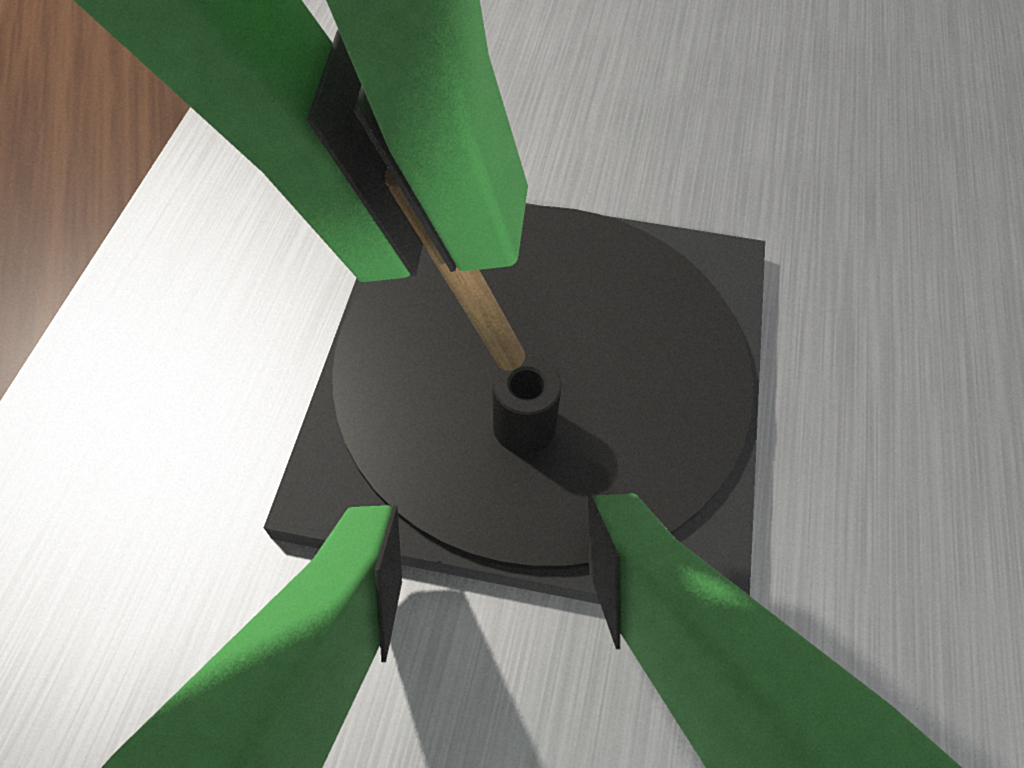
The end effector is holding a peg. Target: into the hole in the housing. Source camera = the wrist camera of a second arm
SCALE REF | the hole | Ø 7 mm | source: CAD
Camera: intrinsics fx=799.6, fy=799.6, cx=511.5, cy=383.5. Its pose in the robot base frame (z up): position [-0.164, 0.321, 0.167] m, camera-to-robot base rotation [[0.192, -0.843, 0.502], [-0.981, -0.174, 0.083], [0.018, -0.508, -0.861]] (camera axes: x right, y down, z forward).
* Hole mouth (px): (527, 383)
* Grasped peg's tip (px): (511, 358)
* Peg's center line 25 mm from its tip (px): (464, 277)
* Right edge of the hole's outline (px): (544, 384)
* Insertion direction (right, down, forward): [-0.02, 0.51, 0.86]
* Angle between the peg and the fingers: 0°
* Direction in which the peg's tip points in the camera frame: [0.31, 0.50, 0.81]
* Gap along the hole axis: 13 mm
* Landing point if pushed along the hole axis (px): (510, 392)
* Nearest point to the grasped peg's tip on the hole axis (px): (529, 348)

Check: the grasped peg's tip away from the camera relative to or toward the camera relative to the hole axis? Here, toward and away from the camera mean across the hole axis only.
Toward

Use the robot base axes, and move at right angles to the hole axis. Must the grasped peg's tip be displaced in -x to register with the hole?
No

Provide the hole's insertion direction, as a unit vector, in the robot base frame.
[0.00, 0.00, -1.00]

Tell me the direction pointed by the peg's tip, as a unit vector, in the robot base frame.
[0.05, -0.32, -0.95]

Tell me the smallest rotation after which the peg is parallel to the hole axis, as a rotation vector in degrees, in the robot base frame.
[19, 3, 0]

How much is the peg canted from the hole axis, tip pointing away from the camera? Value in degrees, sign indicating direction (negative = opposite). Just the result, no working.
0
